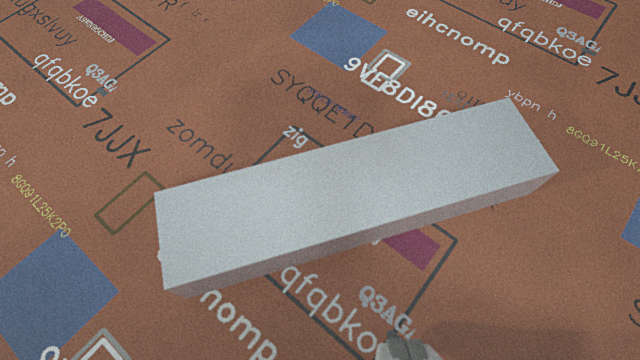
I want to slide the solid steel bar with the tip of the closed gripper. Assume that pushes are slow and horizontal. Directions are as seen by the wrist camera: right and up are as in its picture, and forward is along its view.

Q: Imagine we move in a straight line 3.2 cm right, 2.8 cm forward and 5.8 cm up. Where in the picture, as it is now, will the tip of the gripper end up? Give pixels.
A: (469, 159)

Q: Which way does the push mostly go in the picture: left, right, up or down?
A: up

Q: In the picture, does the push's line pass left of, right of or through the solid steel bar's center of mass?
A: Right of it

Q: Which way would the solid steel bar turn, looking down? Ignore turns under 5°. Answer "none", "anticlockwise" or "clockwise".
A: anticlockwise
